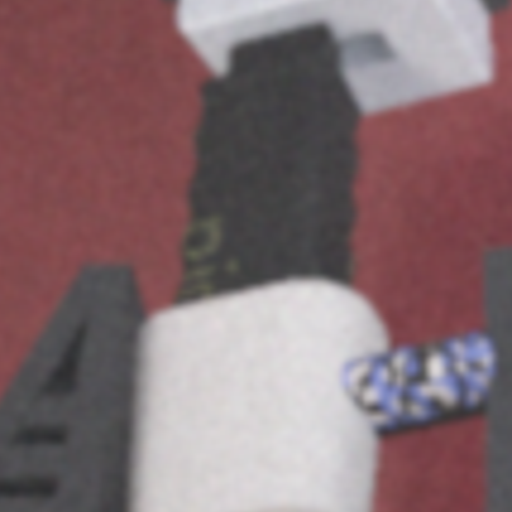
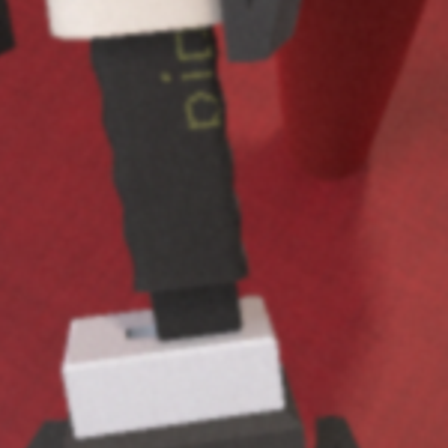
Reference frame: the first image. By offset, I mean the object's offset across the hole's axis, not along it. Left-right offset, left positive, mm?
3.8 mm
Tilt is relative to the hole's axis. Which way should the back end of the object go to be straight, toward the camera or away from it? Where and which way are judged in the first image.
Away from the camera, by 6°.
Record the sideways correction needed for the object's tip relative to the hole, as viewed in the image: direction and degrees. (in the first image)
Left, 2°
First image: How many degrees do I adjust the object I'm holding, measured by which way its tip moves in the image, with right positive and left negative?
-2°
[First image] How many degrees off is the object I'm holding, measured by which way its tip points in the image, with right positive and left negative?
2°
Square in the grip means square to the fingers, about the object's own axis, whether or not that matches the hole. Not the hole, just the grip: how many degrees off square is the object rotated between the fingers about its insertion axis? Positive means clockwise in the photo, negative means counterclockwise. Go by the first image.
-15°
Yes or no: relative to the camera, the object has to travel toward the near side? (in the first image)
No
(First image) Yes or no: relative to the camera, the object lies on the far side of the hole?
No
